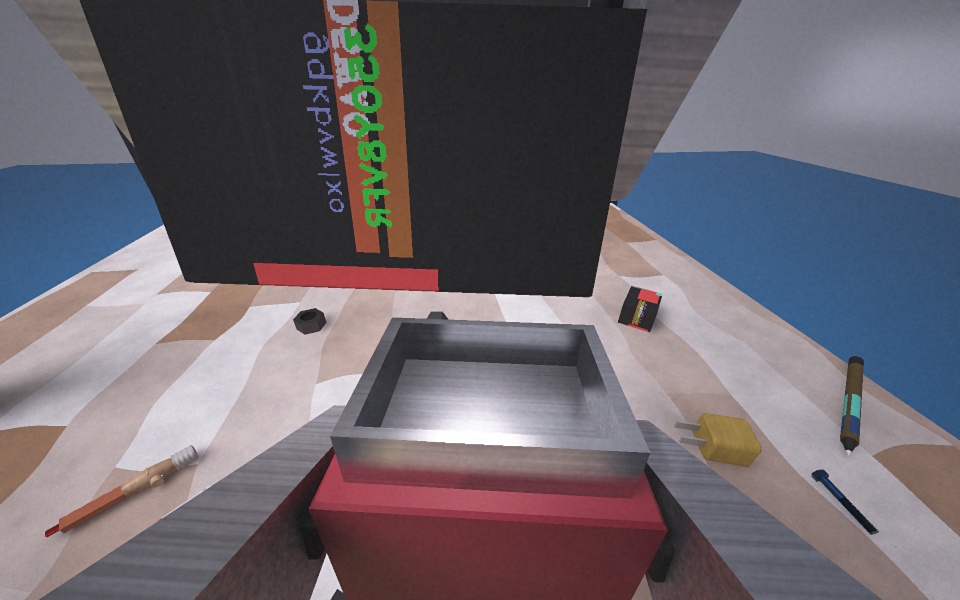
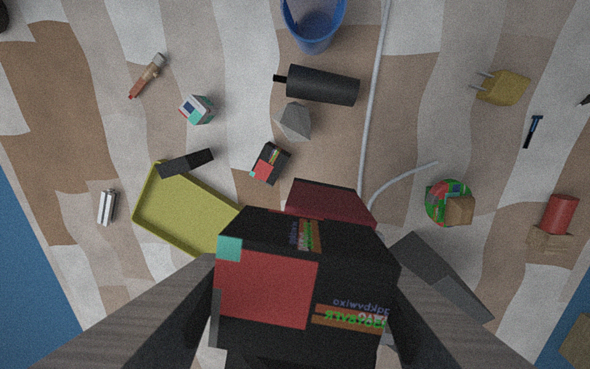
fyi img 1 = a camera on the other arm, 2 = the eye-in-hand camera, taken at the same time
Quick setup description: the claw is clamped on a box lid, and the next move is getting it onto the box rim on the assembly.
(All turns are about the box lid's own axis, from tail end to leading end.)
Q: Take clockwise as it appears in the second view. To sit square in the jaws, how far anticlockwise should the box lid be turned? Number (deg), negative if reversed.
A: 7
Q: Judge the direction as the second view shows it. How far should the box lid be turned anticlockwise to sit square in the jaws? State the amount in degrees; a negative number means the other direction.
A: 7
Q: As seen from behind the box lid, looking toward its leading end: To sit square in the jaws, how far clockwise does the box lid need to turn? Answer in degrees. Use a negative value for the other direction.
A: -7
